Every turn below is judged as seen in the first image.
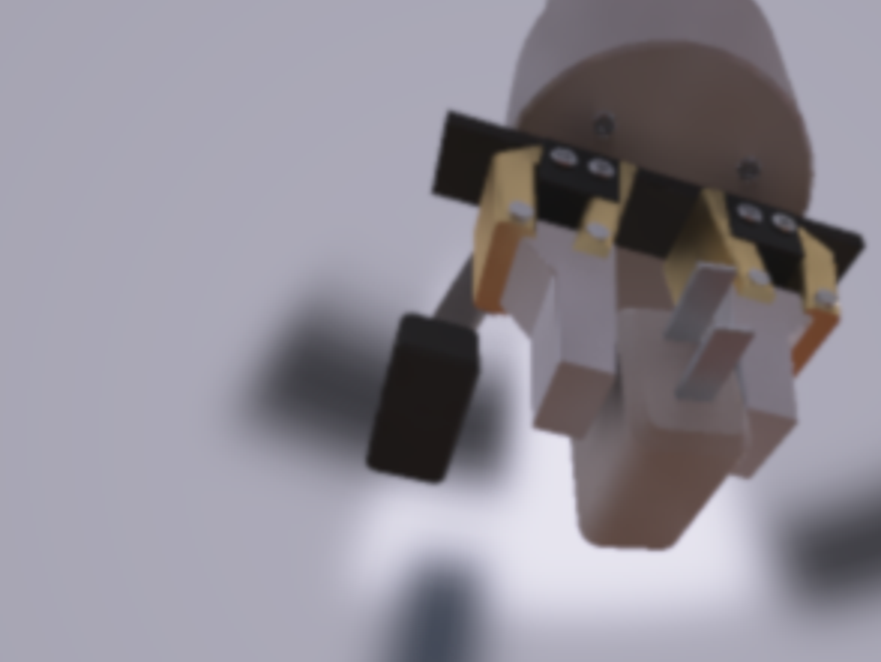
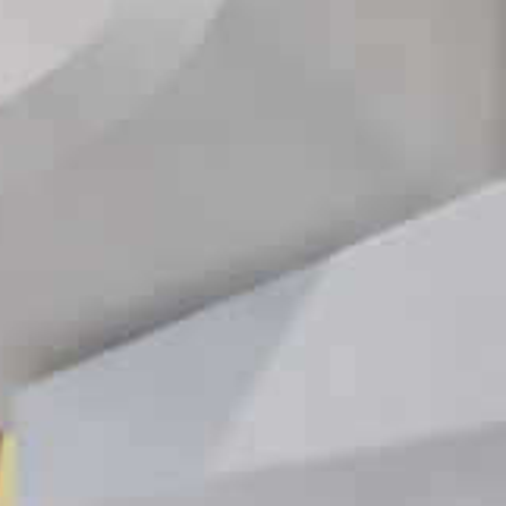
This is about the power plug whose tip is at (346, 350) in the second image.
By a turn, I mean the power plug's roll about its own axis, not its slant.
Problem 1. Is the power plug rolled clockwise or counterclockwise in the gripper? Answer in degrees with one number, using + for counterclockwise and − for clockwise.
7.8
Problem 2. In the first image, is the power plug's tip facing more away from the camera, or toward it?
Toward
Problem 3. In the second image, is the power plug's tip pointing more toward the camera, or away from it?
Away
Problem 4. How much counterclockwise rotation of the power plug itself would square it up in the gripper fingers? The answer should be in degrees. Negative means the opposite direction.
-7.8
